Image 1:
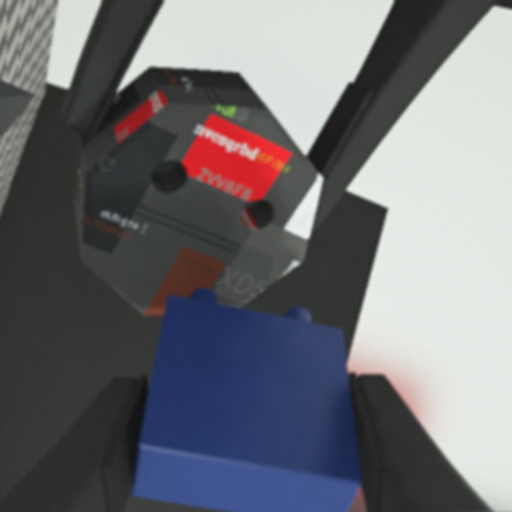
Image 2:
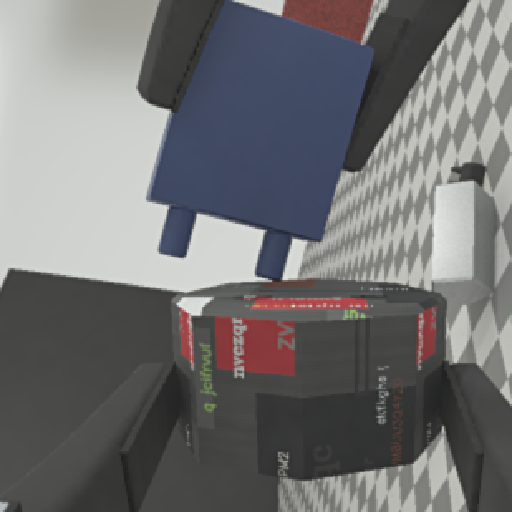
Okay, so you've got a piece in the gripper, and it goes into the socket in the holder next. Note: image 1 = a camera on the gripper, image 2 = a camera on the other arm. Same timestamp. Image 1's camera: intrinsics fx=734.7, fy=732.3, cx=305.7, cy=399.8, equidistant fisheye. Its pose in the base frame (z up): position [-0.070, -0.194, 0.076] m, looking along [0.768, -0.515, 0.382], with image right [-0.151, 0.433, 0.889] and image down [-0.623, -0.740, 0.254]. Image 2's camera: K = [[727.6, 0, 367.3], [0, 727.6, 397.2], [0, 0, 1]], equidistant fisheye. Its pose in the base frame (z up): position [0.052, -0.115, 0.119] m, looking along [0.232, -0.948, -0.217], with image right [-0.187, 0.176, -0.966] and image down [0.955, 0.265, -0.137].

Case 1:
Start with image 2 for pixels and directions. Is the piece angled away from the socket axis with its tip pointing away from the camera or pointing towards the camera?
towards

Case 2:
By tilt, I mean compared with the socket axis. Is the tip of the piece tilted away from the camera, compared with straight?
No

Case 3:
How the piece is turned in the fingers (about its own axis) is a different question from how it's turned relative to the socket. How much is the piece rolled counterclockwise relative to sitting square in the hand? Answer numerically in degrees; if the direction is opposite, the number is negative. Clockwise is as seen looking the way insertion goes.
-15

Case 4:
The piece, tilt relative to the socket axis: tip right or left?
left

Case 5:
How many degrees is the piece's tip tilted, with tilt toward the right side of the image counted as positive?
-15°

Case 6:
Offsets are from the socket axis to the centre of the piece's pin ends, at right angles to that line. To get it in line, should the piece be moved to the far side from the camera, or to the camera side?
To the camera side, 20.5 mm.

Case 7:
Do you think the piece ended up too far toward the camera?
No

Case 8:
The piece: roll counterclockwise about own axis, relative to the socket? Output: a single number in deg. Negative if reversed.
19

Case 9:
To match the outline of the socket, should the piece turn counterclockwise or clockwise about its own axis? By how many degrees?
19 deg clockwise
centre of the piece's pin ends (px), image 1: x=250, y=307
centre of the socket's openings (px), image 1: x=215, y=196
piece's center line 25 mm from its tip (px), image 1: x=248, y=380
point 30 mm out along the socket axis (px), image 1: x=253, y=275
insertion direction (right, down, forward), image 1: [-0.31, -0.66, 0.69]
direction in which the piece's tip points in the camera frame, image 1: [-0.04, -0.66, 0.75]
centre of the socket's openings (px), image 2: x=310, y=296
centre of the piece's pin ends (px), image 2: x=219, y=267
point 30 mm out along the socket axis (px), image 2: x=311, y=128
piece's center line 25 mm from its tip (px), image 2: x=250, y=150
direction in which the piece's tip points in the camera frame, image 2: [-0.25, 0.96, 0.14]
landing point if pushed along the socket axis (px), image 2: x=220, y=285
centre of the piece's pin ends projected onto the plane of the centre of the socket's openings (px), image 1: x=246, y=298
